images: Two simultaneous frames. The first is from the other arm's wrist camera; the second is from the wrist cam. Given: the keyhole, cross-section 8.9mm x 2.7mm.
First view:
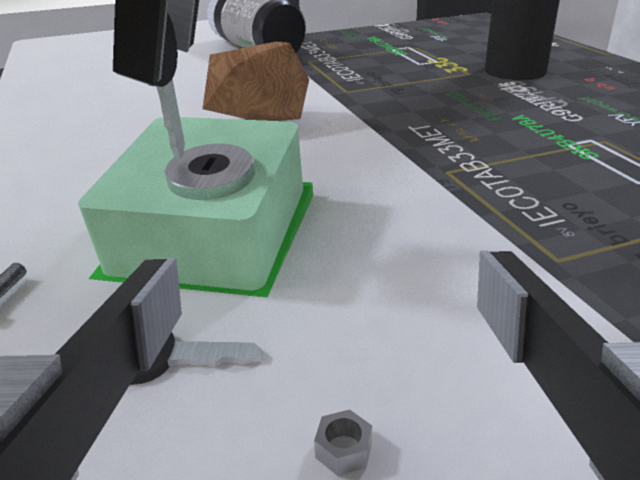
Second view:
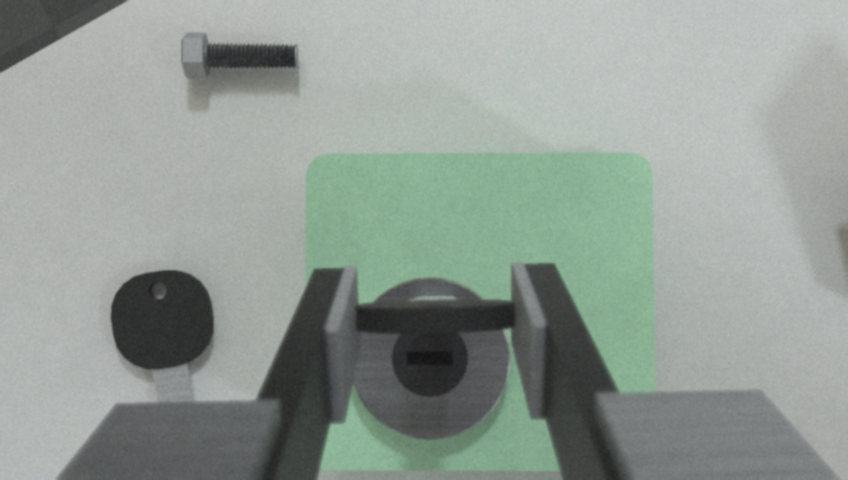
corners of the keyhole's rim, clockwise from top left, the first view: [209, 157], [217, 157], [208, 170], [200, 170]
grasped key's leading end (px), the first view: [178, 156]
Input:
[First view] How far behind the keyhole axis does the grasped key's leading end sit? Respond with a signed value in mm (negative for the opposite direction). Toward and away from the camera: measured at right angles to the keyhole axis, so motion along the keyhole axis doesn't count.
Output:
+4.9
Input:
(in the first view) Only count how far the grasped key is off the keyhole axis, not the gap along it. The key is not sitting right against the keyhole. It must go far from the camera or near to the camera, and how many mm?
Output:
Near to the camera, by 4.9 mm.
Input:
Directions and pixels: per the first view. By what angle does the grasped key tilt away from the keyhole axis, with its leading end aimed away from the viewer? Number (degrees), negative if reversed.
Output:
-1
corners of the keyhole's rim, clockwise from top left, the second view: [406, 351], [453, 351], [453, 365], [406, 365]
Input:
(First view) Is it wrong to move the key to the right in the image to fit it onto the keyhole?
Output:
No
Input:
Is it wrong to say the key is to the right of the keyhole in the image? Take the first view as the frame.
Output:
Yes
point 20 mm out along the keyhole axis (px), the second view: [429, 371]
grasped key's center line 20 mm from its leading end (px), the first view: [168, 102]
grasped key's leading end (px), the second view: [429, 302]
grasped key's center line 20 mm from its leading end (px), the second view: [432, 308]
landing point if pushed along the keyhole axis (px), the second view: [430, 301]
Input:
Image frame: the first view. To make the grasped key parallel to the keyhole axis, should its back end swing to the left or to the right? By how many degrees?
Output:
1 degree left
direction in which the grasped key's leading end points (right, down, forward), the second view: [-0.01, 0.03, 1.00]
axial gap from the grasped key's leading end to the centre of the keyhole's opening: 2.3 mm
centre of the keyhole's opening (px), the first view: [209, 164]
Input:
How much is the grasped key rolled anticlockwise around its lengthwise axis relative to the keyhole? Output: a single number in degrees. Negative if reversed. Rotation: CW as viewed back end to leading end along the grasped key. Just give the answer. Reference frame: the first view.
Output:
+1
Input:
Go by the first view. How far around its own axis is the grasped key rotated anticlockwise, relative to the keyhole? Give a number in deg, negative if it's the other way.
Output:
+1
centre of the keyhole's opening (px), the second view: [429, 358]
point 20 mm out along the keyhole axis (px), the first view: [198, 110]
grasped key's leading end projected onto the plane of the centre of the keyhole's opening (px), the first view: [180, 162]
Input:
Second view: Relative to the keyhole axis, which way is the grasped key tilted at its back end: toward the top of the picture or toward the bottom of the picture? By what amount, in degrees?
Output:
1 degree down
